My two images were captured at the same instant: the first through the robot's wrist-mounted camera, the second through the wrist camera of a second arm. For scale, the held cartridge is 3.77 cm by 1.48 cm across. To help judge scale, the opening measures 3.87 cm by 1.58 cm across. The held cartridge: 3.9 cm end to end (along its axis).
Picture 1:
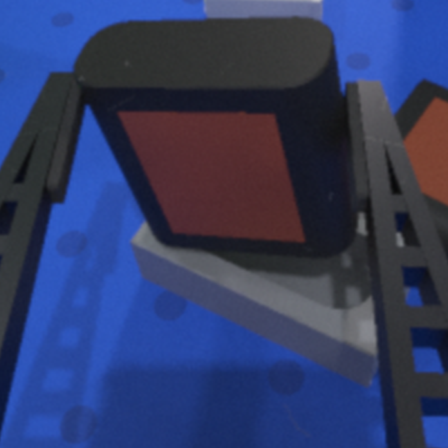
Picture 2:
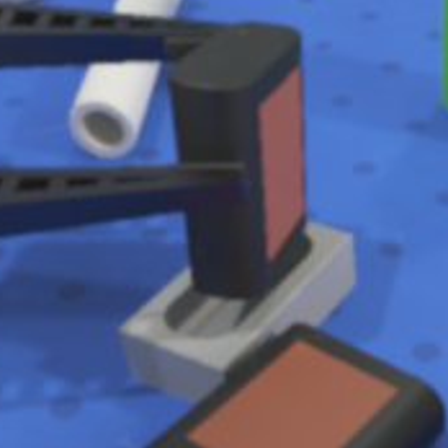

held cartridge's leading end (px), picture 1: x=252, y=218
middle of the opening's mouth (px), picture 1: x=275, y=238
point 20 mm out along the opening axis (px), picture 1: x=272, y=171
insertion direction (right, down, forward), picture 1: [0.06, 0.67, 0.74]
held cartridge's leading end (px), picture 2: x=252, y=253
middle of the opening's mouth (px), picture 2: x=241, y=278
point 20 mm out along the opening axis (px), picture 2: x=225, y=192
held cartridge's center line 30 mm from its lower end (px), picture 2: x=242, y=104
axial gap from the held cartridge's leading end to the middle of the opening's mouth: 3.3 mm
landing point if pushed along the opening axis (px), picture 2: x=255, y=266
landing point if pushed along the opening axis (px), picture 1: x=253, y=228
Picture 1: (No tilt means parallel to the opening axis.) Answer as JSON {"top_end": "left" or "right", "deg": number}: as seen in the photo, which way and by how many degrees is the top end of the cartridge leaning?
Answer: {"top_end": "left", "deg": 8}
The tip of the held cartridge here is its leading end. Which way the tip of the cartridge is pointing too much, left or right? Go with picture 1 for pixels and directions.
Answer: It points too much to the right.
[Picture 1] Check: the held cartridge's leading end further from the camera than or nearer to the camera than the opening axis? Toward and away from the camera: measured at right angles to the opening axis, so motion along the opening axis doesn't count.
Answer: further
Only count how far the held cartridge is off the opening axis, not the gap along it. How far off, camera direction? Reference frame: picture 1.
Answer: 2.4 mm too far from the camera.
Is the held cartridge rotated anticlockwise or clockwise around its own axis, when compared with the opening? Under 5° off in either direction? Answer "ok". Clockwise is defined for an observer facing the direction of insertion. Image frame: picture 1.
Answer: anticlockwise
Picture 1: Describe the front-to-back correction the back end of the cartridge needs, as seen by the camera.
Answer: Leaning toward the camera
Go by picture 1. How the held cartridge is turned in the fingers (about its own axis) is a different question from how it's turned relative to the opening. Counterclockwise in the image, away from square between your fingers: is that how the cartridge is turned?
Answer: No
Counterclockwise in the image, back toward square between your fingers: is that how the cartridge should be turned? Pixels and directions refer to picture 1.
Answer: Yes
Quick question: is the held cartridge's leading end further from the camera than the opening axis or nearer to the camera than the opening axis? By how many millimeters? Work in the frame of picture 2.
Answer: further, 3.4 mm
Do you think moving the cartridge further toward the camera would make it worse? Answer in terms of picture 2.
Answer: No
